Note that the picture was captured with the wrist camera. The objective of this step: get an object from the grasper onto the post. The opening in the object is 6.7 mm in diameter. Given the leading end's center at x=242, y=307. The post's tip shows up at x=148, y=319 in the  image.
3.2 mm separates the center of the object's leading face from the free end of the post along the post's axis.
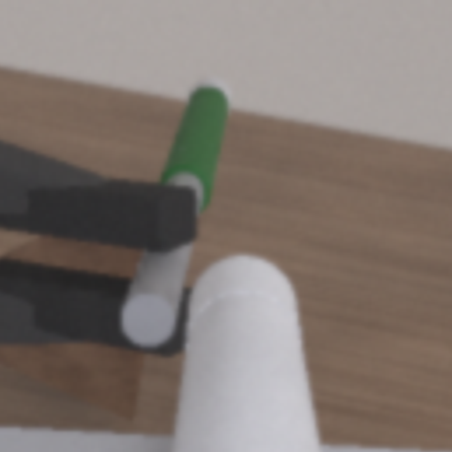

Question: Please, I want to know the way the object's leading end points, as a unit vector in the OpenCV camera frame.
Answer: [0.01, -0.06, 1.00]
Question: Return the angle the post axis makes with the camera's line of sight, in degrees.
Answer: 19°
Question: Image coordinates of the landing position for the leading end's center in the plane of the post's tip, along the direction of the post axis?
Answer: x=243, y=299
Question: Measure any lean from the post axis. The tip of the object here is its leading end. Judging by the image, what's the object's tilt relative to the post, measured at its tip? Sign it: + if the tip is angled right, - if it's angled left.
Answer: -2°
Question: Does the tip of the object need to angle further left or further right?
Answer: Further right
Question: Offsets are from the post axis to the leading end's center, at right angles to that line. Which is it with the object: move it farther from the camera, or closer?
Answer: Move it farther from the camera, 4.6 mm.
